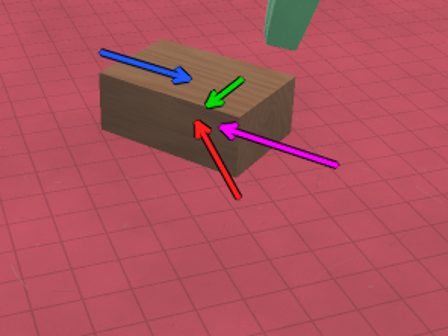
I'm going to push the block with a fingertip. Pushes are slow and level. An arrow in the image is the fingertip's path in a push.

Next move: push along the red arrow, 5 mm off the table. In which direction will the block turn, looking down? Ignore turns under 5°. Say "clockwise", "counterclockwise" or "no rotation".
counterclockwise
